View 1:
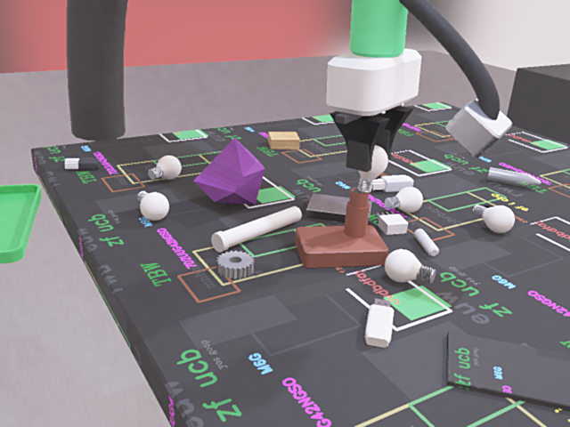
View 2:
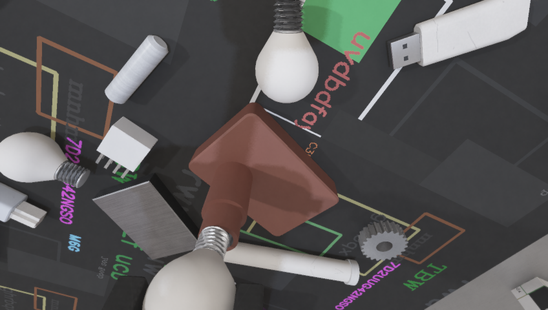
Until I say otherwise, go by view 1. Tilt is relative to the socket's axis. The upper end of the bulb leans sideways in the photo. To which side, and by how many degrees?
Right, 7.1°
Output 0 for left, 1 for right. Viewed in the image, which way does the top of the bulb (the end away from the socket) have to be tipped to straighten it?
0
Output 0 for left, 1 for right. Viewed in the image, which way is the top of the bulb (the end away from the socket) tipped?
1
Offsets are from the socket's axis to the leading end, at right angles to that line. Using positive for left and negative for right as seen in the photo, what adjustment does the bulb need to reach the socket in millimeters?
+3.6 mm
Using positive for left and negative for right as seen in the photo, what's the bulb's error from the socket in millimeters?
-3.6 mm
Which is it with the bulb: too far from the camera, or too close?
Too close to the camera, 1.1 mm.
